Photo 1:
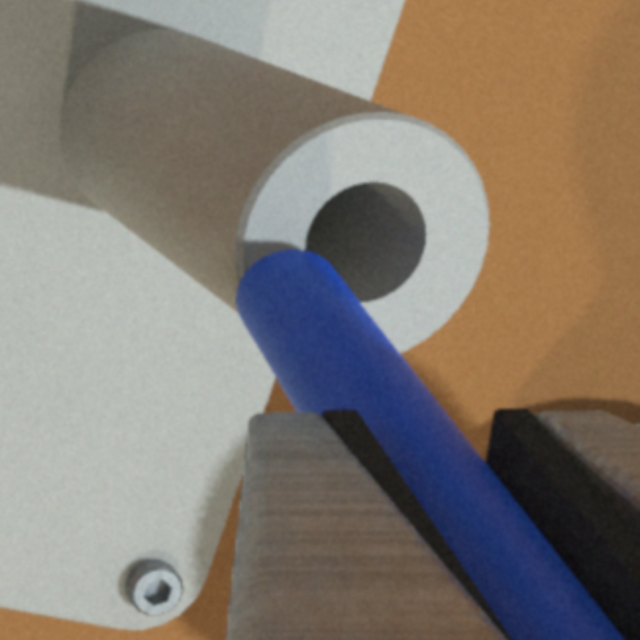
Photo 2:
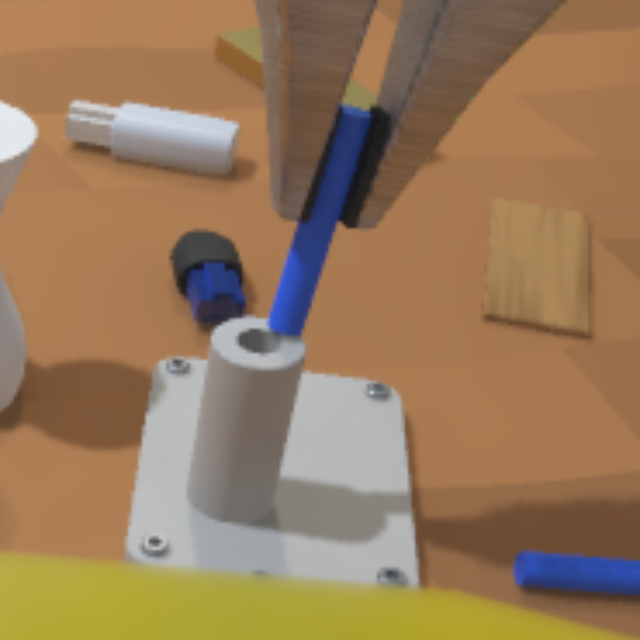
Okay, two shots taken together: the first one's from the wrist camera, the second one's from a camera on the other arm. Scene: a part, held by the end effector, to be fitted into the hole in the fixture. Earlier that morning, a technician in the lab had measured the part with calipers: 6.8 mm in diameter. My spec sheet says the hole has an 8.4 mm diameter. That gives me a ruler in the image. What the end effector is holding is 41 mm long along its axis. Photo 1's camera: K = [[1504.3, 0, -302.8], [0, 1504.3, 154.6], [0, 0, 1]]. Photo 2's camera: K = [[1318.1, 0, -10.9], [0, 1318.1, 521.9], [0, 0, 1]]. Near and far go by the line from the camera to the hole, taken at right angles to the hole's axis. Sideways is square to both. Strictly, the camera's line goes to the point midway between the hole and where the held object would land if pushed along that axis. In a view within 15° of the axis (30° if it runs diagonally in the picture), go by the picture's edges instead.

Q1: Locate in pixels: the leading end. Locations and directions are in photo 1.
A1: (287, 295)
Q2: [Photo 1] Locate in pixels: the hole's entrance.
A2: (365, 242)
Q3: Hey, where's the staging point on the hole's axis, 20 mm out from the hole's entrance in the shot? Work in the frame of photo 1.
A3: (556, 348)
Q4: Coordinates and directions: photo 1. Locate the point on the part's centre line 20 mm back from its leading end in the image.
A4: (400, 459)
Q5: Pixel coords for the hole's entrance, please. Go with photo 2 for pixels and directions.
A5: (259, 341)
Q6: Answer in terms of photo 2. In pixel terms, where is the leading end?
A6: (284, 327)
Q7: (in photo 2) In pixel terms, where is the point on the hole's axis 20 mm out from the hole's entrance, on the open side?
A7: (277, 245)
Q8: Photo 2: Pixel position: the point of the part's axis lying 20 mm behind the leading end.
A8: (316, 226)
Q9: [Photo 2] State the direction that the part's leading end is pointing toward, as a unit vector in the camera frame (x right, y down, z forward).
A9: [-0.16, 0.83, 0.53]
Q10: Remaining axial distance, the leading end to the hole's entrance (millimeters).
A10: 1 mm
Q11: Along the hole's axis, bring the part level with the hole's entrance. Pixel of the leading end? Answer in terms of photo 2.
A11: (284, 331)
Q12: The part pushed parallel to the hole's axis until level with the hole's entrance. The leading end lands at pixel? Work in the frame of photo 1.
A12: (282, 292)
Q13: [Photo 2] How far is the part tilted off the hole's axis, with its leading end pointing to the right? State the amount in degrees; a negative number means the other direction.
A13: -5
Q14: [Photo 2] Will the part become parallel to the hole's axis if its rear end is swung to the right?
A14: no
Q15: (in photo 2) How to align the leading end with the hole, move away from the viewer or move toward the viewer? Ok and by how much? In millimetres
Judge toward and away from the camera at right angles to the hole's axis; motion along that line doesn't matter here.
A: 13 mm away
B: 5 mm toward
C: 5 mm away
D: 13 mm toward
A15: B
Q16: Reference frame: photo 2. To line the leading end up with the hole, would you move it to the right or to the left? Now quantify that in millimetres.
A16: 4 mm left
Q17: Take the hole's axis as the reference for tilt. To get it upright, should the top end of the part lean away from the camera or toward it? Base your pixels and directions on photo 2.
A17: toward
